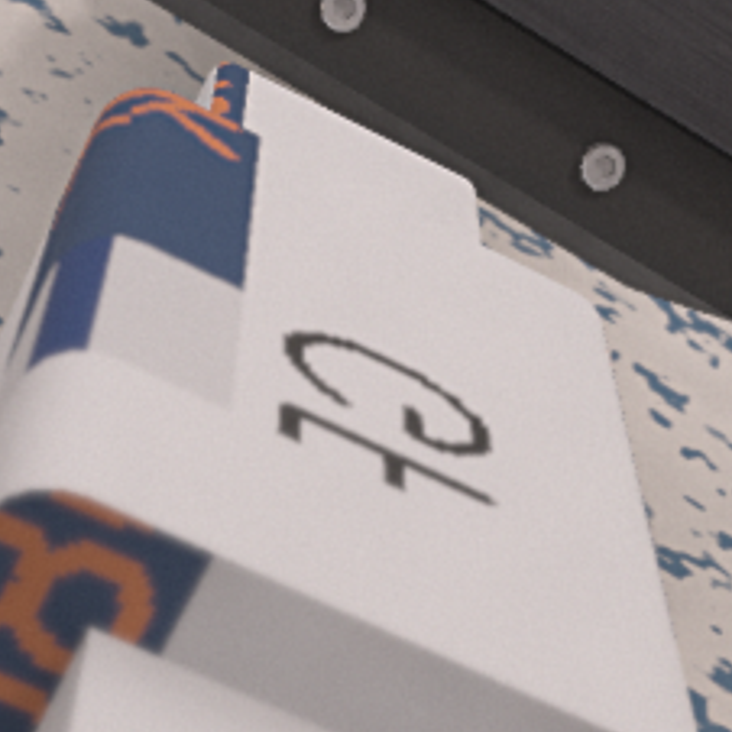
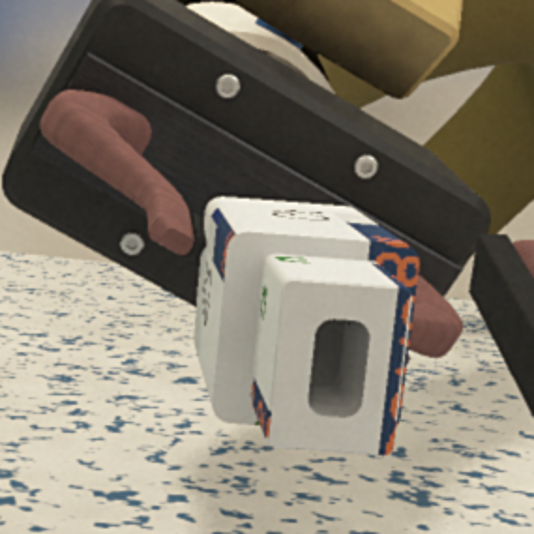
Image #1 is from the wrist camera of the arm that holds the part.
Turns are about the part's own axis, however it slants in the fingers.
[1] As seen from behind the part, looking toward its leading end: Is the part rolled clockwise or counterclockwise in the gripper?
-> Clockwise

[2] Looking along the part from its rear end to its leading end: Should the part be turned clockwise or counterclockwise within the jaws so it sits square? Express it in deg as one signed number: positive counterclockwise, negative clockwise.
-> 25

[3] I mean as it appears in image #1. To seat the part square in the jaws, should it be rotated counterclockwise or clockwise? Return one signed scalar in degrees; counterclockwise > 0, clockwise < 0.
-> 25

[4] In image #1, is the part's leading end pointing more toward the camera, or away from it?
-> Away

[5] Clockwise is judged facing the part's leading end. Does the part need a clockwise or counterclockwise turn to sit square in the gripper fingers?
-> Clockwise
